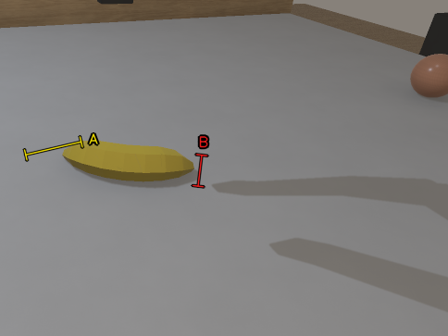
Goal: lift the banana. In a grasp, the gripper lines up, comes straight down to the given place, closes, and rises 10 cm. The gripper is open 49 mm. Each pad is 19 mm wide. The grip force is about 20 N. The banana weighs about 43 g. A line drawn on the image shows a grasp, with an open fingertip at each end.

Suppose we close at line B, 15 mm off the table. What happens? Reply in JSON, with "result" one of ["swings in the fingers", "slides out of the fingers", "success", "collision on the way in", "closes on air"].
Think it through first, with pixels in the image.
Open fingertips: (198, 186) and (201, 155)
Way in: clear.
Between the pads: nothing. They close 3 mm short of it.
Answer: {"result": "closes on air"}
